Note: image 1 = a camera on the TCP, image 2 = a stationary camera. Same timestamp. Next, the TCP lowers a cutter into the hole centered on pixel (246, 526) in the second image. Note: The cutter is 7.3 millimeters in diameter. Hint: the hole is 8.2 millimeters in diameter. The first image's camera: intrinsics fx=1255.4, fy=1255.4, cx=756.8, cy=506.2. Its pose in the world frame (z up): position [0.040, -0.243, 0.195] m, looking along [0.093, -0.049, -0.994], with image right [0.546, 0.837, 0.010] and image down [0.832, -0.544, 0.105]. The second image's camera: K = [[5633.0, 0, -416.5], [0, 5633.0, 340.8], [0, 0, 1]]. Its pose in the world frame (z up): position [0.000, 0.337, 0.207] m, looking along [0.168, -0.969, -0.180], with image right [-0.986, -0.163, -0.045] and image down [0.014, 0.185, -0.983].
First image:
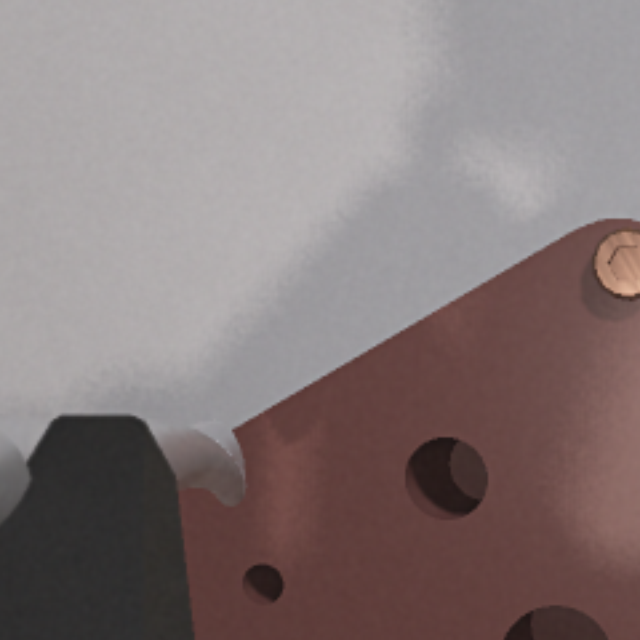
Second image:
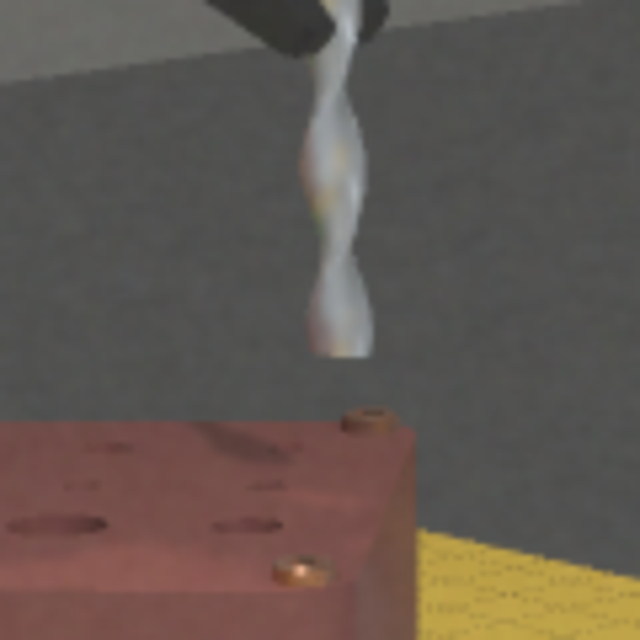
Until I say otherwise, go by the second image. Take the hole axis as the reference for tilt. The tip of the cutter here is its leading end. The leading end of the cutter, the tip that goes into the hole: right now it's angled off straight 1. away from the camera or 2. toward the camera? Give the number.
1

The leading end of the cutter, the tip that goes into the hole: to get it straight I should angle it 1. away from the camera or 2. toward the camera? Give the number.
2

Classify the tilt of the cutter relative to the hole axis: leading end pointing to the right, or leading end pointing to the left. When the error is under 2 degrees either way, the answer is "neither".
neither

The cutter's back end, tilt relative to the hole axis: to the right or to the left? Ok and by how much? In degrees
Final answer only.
1 degree left

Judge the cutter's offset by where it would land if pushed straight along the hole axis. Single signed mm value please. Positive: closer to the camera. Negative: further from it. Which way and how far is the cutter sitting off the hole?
-10.2

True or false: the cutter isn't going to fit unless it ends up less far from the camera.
True

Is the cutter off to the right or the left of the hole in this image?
The right

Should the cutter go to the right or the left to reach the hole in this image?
The left
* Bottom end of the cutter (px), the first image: (223, 463)
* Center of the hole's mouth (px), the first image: (446, 478)
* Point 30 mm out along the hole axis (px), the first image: (350, 512)
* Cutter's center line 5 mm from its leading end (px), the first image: (203, 465)
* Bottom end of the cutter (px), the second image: (340, 352)
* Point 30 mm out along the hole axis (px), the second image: (240, 258)
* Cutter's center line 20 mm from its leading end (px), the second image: (333, 178)
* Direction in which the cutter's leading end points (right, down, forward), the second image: [0.07, 0.96, 0.27]
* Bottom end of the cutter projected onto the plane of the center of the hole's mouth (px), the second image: (343, 504)
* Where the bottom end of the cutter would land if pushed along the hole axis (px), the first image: (296, 451)

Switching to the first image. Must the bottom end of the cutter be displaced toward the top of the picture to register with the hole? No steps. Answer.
No

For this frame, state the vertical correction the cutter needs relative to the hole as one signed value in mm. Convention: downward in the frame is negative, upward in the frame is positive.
-6.0 mm
